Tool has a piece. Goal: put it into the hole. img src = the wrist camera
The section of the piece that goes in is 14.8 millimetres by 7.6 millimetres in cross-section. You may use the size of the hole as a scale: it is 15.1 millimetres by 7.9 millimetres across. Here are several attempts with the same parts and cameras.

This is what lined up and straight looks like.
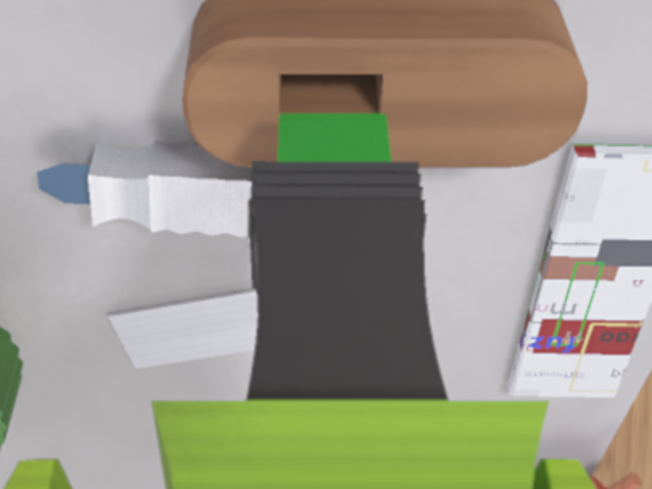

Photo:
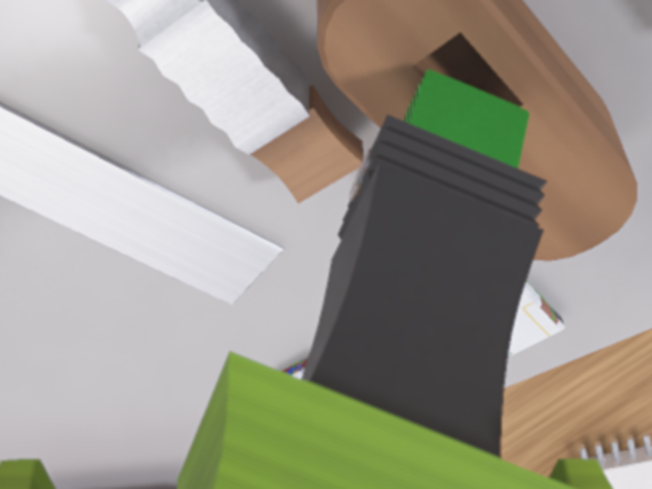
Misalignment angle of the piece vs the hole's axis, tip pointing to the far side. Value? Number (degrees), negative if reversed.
-1
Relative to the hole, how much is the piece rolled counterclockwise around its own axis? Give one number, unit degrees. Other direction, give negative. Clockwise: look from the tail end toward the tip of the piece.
32
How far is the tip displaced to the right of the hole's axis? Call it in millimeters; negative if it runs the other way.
-1
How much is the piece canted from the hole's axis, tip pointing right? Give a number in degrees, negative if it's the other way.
17
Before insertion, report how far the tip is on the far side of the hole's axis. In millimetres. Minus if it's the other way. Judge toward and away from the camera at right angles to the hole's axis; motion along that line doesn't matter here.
2
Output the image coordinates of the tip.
(467, 108)
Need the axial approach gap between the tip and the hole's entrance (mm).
3 mm

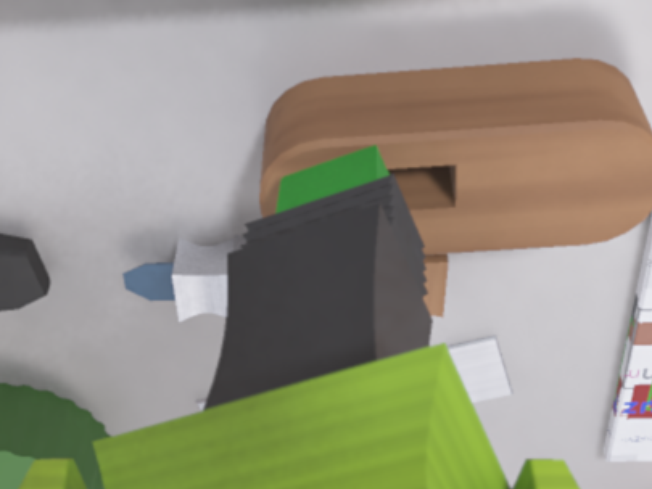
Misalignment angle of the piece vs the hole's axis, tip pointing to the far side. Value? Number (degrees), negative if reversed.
5
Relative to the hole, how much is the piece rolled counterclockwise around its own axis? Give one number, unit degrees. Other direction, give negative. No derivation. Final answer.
18
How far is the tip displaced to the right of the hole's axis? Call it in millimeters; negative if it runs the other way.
-10
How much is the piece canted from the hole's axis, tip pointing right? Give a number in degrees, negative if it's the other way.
2
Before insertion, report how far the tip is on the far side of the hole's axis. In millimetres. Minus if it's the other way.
-4
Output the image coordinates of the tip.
(338, 180)
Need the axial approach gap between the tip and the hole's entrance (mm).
2 mm

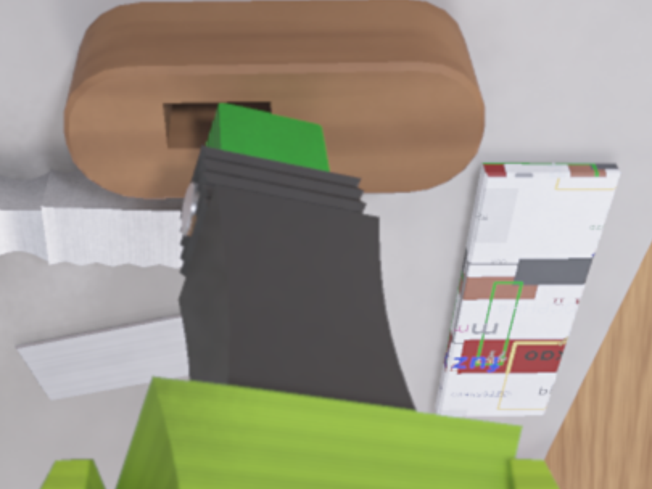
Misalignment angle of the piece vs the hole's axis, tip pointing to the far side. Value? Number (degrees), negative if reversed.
0
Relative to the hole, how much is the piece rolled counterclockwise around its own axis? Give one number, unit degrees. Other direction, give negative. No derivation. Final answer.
-18
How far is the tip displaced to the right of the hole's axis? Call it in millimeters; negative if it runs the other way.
6
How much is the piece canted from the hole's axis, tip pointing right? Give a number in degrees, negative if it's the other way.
-3
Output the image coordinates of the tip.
(263, 134)
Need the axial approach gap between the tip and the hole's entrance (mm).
2 mm

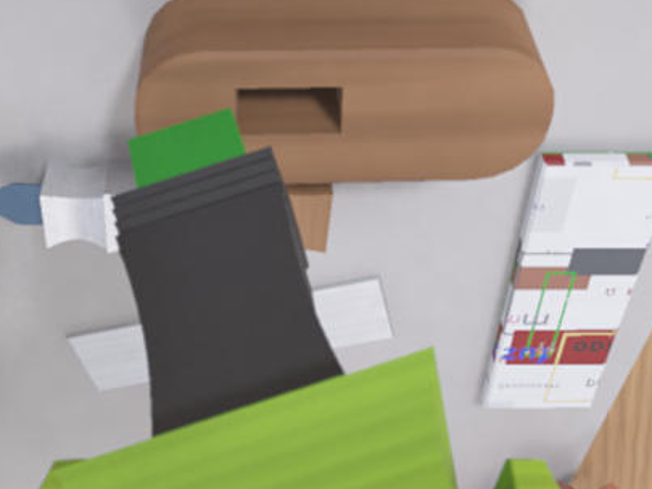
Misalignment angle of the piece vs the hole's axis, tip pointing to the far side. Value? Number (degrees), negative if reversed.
1
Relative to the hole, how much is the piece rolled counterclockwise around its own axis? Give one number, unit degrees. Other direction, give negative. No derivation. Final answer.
12
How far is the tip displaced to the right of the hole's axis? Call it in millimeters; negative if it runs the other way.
-14
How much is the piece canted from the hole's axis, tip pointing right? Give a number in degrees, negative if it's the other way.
-12
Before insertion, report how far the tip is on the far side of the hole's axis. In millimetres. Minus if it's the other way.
3
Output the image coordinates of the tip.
(186, 143)
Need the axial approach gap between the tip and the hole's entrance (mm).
4 mm
